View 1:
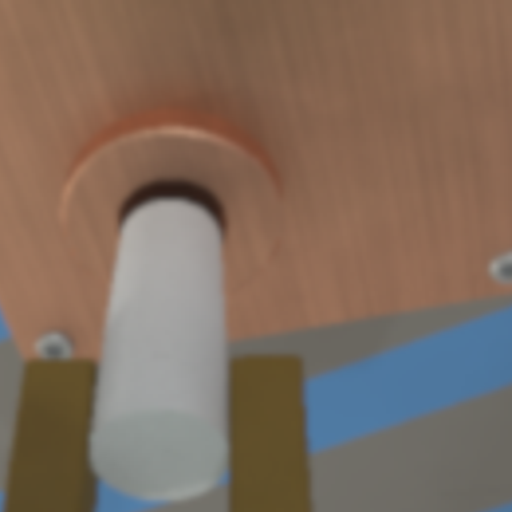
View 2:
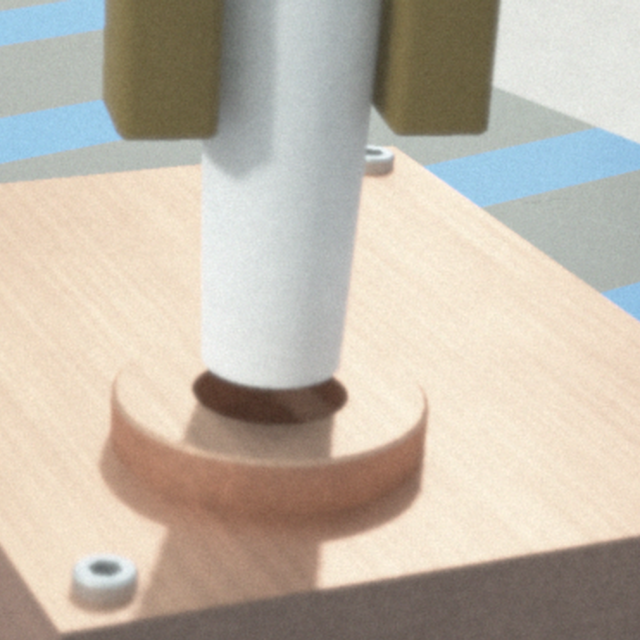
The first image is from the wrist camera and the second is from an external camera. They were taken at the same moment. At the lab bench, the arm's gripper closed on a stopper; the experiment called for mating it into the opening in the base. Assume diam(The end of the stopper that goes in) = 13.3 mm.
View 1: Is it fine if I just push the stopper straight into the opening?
Yes. It's lined up and straight, so push it straight in.
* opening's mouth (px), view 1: (172, 223)
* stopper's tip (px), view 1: (170, 239)
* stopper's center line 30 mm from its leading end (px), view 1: (160, 425)
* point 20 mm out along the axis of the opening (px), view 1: (166, 336)
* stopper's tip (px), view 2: (271, 358)
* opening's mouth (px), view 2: (270, 391)
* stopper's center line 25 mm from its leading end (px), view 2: (288, 74)
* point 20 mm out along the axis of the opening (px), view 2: (283, 169)
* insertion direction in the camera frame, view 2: [-0.04, 0.89, 0.46]
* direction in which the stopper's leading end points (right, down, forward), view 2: [-0.04, 0.89, 0.46]
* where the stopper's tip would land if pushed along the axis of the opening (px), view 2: (269, 391)
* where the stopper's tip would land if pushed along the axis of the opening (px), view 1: (171, 223)
